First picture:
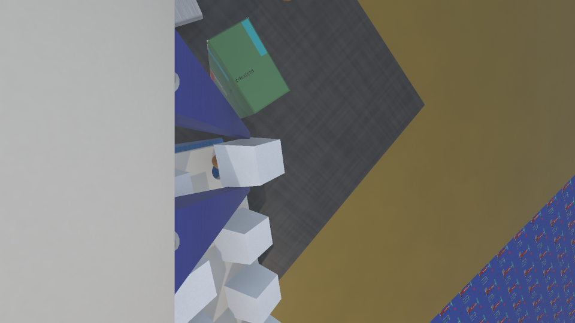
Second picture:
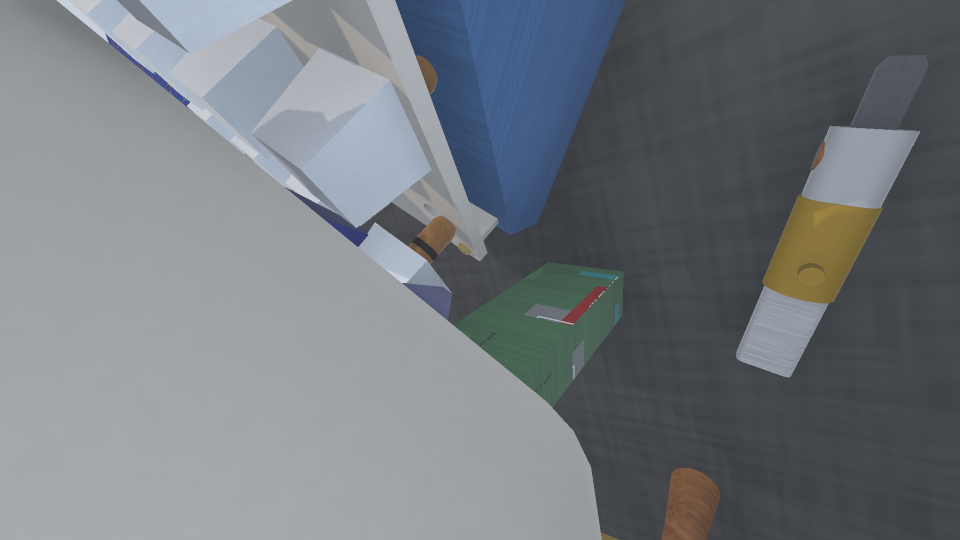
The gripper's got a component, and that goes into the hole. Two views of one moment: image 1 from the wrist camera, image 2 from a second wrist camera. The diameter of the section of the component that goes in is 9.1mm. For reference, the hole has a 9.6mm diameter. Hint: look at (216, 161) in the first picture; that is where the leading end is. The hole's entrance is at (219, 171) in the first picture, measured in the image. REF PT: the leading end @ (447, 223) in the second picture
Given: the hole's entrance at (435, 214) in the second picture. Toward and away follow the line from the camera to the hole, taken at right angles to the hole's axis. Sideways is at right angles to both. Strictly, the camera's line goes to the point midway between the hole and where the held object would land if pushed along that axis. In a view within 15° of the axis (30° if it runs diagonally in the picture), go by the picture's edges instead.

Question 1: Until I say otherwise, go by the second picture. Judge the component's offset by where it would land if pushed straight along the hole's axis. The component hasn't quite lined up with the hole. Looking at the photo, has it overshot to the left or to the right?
It has overshot to the right.
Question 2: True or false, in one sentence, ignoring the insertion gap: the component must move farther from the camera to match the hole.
True, it must move farther from the camera.
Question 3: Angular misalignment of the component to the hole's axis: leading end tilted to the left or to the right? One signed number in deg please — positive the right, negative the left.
-0.3
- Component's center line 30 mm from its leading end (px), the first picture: (256, 160)
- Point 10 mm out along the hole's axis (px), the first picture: (231, 171)
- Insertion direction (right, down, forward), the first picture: [-0.84, 0.00, 0.55]
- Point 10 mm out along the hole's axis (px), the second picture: (415, 236)
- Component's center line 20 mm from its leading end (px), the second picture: (407, 268)
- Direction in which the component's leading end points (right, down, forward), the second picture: [0.63, -0.75, 0.20]
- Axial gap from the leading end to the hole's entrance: 0.2 mm
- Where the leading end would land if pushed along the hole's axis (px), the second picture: (448, 222)
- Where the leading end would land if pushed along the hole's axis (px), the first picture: (216, 161)
